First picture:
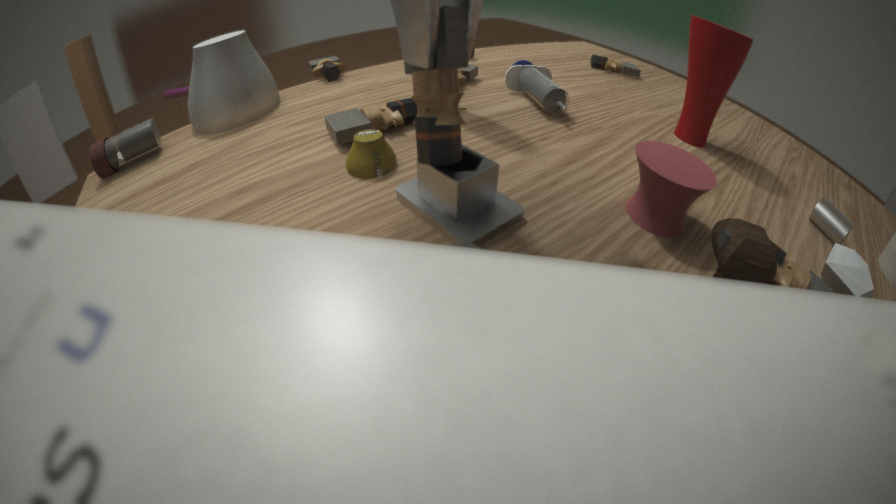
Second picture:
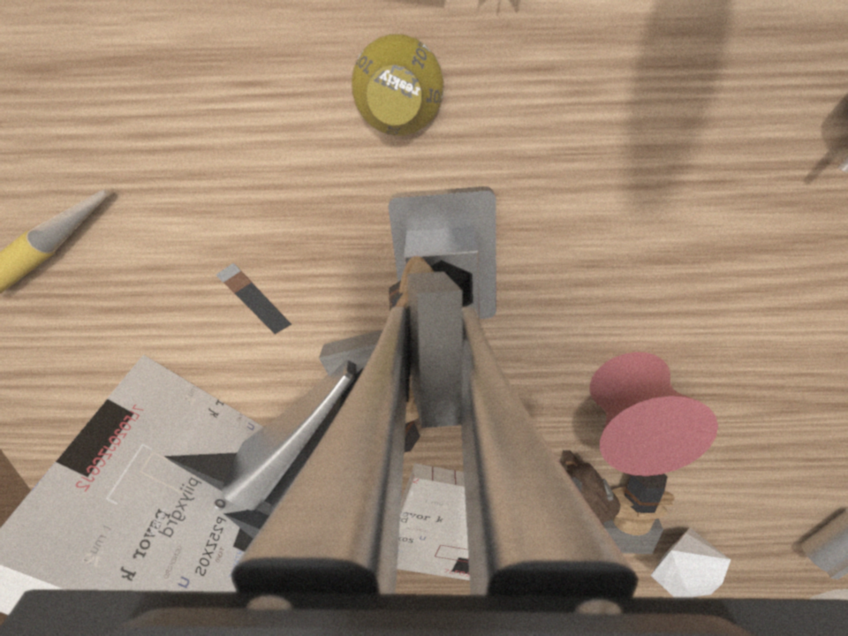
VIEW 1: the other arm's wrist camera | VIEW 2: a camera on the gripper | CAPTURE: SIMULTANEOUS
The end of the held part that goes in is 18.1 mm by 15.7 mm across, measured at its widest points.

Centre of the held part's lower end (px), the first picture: [440, 161]
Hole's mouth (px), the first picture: [457, 159]
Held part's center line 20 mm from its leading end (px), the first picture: [437, 113]
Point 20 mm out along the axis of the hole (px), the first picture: [458, 117]
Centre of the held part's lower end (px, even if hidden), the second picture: [412, 299]
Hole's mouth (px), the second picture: [443, 290]
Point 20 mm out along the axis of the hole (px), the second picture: [444, 323]
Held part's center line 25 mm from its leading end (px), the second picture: [421, 319]
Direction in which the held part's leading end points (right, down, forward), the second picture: [-0.12, -0.26, 0.96]
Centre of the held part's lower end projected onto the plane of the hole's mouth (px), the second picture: [413, 294]
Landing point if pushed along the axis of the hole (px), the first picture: [440, 168]
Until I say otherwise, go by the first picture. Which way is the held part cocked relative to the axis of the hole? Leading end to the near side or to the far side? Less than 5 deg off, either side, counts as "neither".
Near side
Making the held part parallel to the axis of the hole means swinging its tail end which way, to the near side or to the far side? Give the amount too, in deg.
Near side, 19 deg
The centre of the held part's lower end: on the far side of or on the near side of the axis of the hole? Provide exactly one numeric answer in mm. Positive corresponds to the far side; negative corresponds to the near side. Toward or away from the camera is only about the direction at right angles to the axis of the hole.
-7.5
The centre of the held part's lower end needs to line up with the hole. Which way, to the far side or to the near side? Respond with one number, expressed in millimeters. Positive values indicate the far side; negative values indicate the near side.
7.5
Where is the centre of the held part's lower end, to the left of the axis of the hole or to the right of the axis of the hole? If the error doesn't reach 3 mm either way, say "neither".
Left
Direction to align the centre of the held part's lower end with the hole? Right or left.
Right
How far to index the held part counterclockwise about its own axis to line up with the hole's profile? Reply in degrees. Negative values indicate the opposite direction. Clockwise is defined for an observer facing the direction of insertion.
4
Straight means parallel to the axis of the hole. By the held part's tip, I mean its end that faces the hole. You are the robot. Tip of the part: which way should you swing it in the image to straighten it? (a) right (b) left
b
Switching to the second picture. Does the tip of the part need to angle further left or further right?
Further right
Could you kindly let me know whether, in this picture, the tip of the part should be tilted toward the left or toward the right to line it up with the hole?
The tip should be tilted toward the right.
